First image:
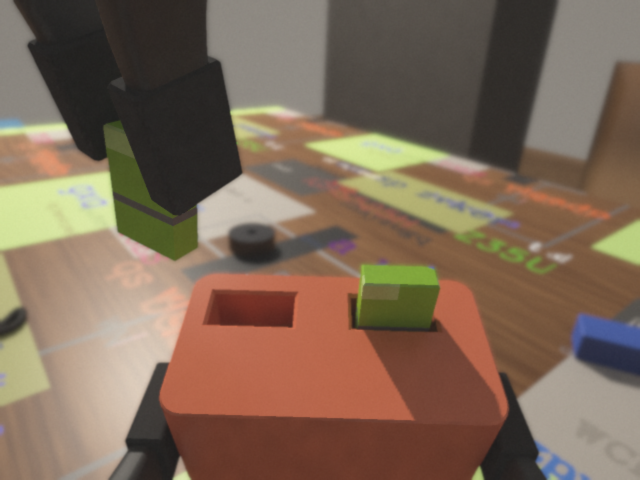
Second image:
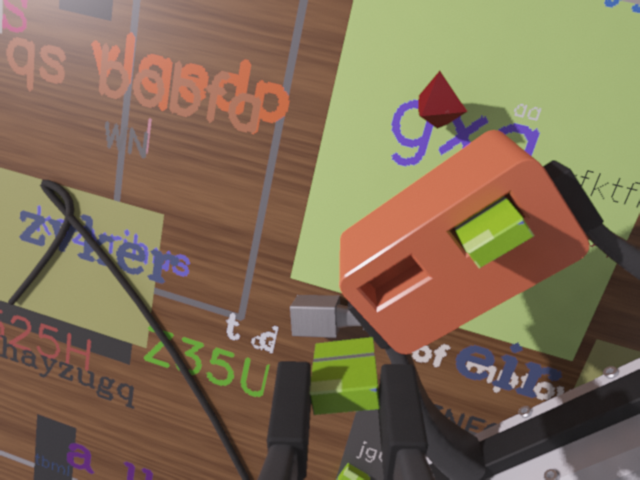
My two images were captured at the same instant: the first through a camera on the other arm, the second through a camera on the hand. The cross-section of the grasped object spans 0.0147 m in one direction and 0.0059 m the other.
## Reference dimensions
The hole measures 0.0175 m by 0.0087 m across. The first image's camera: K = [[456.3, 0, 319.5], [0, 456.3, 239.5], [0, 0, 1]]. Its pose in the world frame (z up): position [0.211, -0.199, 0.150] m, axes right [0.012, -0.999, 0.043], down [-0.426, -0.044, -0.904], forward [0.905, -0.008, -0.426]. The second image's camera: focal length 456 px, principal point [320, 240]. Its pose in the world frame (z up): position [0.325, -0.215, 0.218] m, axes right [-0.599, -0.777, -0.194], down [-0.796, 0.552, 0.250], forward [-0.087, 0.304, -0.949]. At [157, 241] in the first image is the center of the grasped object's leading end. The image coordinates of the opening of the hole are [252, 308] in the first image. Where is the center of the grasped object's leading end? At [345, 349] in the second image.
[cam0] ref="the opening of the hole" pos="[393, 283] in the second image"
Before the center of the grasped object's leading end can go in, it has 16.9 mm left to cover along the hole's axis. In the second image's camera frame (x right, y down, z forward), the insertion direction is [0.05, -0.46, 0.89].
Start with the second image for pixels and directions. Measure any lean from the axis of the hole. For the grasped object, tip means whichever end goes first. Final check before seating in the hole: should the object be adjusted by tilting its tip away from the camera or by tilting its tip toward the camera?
It should be adjusted by tilting its tip 10° toward the camera.
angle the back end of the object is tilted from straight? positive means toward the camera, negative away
+10°
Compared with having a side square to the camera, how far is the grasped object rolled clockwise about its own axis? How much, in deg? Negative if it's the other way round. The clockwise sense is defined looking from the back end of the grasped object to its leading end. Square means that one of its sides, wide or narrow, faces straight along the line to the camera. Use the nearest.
-9
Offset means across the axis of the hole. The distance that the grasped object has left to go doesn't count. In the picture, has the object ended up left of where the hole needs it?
Yes
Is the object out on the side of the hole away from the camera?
Yes
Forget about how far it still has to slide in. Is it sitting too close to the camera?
No
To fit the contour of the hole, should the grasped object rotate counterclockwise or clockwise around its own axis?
counterclockwise
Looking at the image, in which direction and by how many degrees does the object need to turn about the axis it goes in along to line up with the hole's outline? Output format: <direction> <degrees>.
counterclockwise 30
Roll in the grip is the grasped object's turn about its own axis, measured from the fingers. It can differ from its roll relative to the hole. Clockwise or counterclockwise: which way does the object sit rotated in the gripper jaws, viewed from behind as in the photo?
Counterclockwise
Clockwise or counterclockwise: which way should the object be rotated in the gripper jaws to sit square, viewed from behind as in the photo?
Clockwise
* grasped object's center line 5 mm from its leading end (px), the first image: [155, 218]
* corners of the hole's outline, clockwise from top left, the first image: [214, 291], [295, 293], [292, 325], [206, 323]
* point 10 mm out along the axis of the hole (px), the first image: [248, 273]
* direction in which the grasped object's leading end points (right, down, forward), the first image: [-0.12, 0.84, 0.52]
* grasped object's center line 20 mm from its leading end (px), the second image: [344, 398]
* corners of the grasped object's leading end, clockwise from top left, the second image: [315, 342], [372, 336], [375, 356], [319, 362]
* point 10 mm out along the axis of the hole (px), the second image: [397, 304]
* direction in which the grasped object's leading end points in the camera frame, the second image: [0.06, -0.29, 0.95]
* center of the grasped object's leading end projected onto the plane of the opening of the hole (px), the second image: [345, 310]
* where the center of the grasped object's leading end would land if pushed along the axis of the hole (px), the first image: [174, 302]
